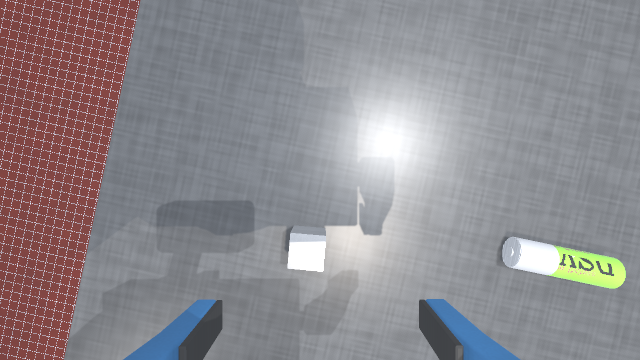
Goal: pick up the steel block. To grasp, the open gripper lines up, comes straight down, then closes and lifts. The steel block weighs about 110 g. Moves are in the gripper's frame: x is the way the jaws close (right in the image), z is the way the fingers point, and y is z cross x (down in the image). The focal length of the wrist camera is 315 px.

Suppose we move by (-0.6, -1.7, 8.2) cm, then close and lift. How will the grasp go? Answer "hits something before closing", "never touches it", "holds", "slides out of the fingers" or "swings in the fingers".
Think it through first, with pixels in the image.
Open fingertips: (251, 233) and (370, 232)
Their height above the table: 1.7 cm
Way in: clear.
The fingers overlap it by 1.2 cm from their tips.
Width at the pads: 2.3 cm
Once gripped, the pads press on it head-on.
Weight: about 110 g
Center of mass: (307, 246), 0.9 cm horizontally from the middle of where it's gripped
The pads can hold that.
Answer: holds
